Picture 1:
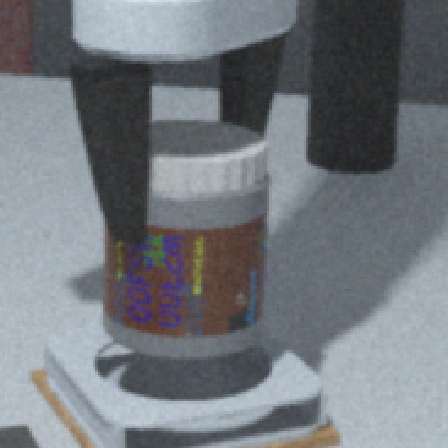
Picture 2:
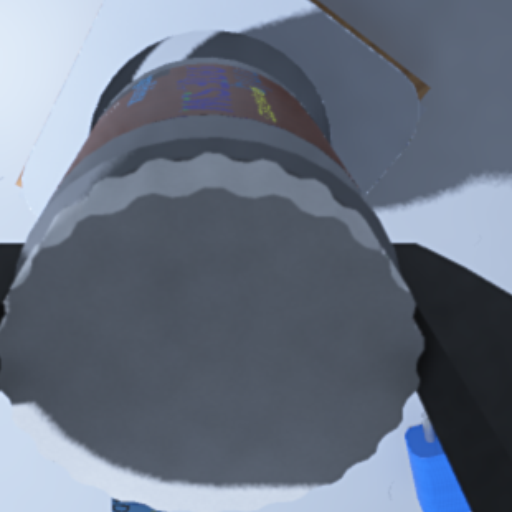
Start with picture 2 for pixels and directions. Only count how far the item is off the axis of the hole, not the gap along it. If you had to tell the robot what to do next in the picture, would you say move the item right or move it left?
I'd say move it right.

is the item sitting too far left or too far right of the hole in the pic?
too far left
